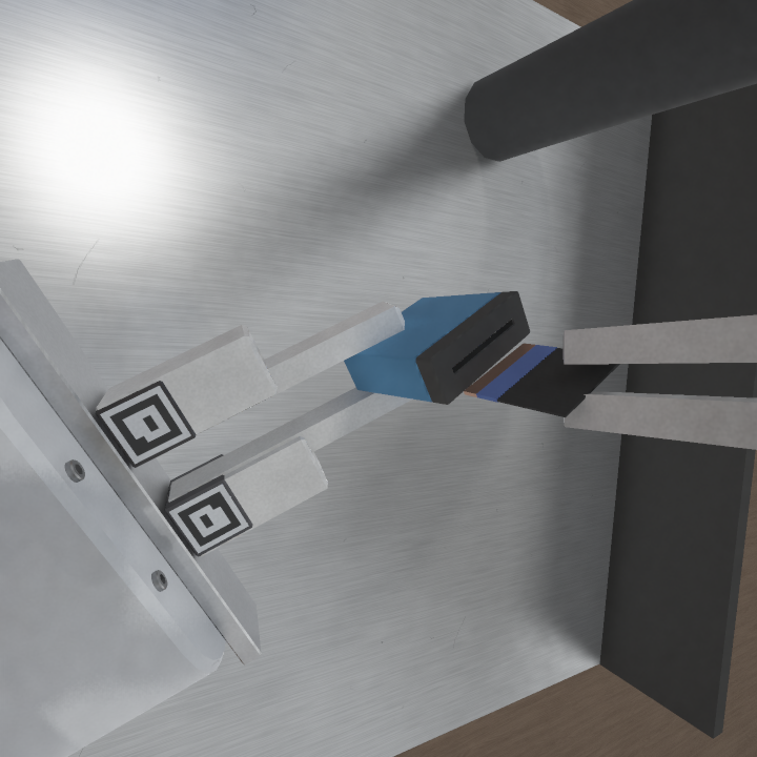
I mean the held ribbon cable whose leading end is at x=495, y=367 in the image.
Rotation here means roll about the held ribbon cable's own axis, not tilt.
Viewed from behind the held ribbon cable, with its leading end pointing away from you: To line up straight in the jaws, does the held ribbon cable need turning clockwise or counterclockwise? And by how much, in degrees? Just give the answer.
Clockwise, 29 degrees

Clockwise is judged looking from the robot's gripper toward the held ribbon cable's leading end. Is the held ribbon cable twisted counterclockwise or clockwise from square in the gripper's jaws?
Counterclockwise

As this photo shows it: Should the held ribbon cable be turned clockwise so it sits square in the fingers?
Yes
